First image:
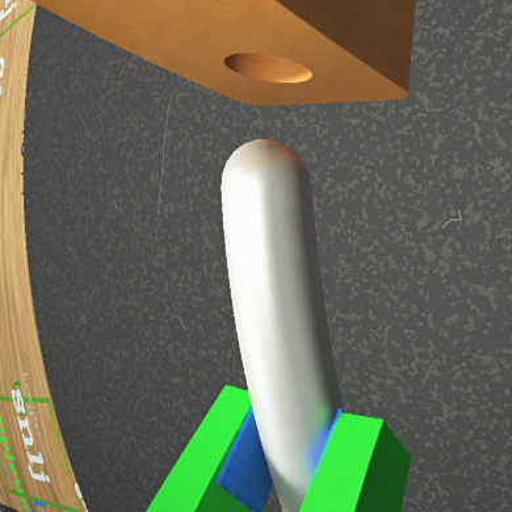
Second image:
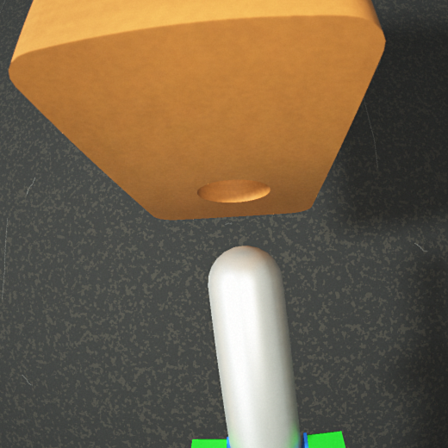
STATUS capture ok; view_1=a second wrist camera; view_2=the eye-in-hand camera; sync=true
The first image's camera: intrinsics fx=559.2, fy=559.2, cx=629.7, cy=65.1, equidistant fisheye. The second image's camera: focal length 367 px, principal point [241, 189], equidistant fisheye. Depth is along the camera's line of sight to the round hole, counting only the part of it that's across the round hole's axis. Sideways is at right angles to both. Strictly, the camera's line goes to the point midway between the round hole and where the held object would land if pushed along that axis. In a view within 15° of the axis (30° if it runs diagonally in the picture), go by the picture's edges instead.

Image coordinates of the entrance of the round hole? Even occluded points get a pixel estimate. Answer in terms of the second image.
[233, 192]

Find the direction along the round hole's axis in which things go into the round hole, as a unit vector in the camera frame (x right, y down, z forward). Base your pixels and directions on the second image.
[-0.05, -0.95, 0.31]

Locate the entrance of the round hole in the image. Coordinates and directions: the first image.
[267, 69]

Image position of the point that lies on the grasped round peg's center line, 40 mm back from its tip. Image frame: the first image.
[298, 406]

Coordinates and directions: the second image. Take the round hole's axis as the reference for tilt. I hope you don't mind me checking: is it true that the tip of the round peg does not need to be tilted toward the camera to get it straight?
Yes

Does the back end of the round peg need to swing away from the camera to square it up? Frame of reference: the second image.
No

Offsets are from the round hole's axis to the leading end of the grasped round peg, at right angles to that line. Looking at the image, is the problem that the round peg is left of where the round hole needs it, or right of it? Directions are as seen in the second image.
It's right of it.

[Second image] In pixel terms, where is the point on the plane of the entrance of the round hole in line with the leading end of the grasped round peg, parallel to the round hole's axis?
[238, 192]

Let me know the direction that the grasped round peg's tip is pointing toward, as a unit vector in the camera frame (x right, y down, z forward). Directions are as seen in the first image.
[-0.12, -0.97, 0.20]

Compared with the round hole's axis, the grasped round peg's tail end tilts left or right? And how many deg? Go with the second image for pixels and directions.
right, 4°

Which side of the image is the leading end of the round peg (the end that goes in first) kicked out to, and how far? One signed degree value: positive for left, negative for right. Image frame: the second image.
4°

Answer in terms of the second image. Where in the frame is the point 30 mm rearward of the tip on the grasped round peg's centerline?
[259, 397]

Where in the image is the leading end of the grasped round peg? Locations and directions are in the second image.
[241, 246]

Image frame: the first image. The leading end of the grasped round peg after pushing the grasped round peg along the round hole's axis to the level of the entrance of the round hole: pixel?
[272, 69]

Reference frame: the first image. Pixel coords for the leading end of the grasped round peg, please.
[264, 139]

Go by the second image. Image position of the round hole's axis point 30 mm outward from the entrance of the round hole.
[241, 348]
